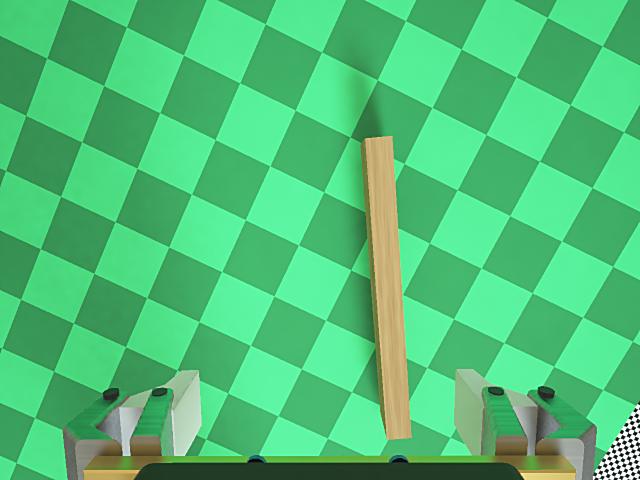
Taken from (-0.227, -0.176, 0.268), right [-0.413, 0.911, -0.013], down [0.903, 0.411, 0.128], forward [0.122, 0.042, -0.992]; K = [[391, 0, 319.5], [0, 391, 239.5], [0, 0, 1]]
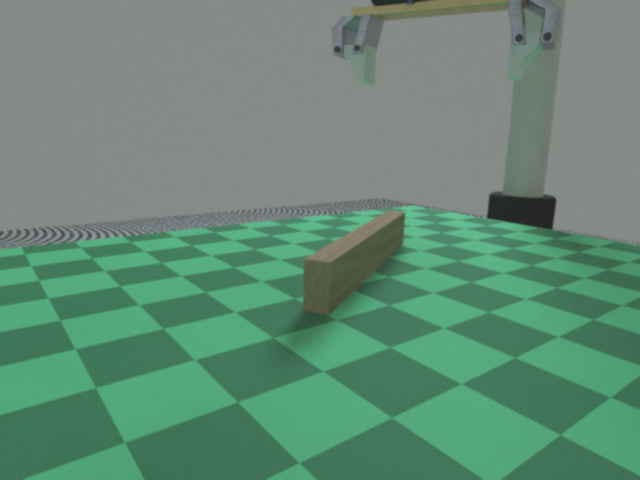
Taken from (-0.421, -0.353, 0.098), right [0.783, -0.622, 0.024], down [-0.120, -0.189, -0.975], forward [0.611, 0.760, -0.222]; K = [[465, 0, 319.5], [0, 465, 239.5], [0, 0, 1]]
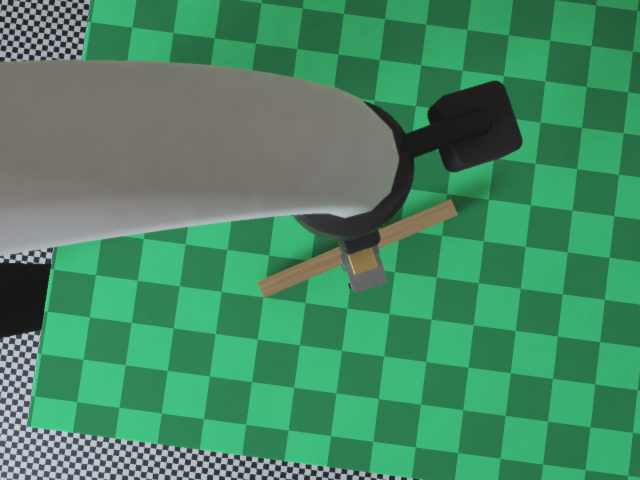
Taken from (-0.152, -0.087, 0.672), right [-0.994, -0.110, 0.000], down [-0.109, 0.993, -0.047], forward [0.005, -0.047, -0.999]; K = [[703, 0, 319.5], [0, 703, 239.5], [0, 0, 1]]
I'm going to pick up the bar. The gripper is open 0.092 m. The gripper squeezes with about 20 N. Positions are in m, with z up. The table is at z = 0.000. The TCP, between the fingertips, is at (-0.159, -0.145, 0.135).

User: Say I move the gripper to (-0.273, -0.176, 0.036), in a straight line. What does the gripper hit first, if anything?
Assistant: Nothing

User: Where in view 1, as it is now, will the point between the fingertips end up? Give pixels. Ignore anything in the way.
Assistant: (358, 115)
